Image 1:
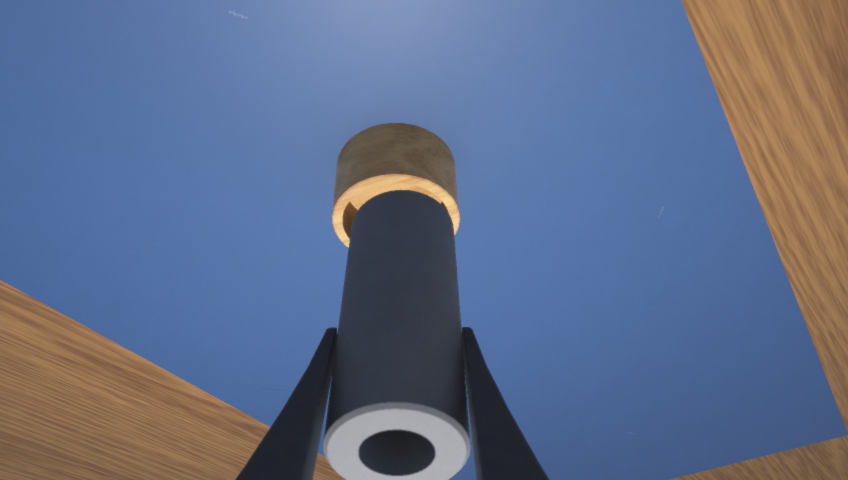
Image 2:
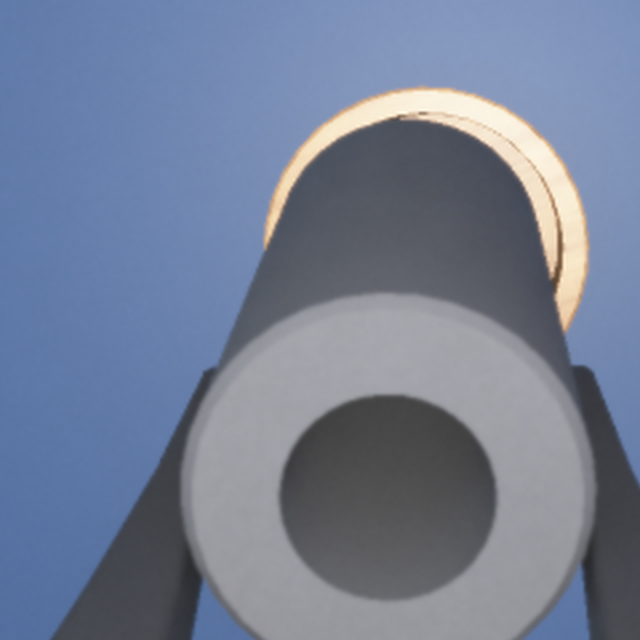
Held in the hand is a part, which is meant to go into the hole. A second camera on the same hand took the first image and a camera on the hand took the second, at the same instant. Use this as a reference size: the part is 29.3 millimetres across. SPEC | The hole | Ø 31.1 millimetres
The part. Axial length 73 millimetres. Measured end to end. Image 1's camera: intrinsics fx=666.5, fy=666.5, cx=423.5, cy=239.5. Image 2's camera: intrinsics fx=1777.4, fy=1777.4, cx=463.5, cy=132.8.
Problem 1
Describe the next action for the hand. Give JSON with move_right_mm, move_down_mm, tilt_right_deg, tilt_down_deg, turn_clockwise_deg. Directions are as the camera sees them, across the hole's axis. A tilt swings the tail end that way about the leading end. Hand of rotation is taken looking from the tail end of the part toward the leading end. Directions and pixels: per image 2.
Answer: {"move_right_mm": 1.8, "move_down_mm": 0.3, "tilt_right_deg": -1, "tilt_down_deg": -10, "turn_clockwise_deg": 0}
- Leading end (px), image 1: [402, 232]
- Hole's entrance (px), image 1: [396, 222]
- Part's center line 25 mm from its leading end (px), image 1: [401, 291]
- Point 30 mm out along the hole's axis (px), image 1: [396, 306]
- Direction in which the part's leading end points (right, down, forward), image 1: [-0.01, -0.61, 0.79]
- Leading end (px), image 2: [408, 249]
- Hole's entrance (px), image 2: [426, 249]
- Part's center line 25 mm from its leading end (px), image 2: [403, 310]
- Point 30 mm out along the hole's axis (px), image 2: [416, 268]
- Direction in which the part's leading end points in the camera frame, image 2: [-0.01, -0.18, 0.98]
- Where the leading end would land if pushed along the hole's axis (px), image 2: [409, 246]
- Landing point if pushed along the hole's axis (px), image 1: [402, 223]

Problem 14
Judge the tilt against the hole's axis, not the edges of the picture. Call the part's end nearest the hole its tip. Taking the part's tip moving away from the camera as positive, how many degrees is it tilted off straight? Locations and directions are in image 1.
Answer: 10°

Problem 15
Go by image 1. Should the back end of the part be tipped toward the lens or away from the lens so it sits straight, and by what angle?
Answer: Away from the lens, 10°
